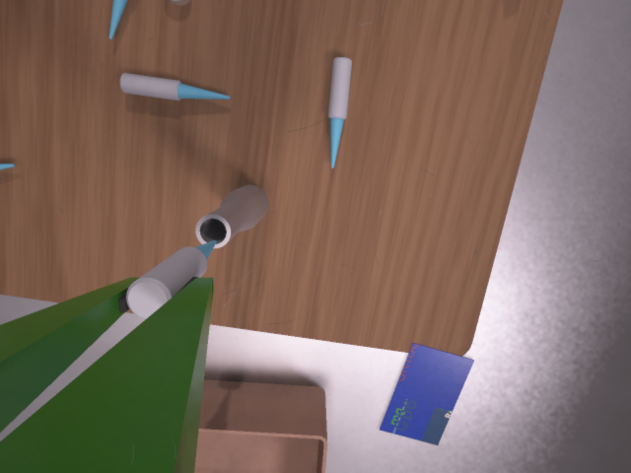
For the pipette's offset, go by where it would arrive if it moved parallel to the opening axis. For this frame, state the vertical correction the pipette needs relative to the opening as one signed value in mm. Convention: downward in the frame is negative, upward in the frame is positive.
+4.9 mm

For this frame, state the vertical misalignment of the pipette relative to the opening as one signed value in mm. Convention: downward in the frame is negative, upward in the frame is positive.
-4.9 mm
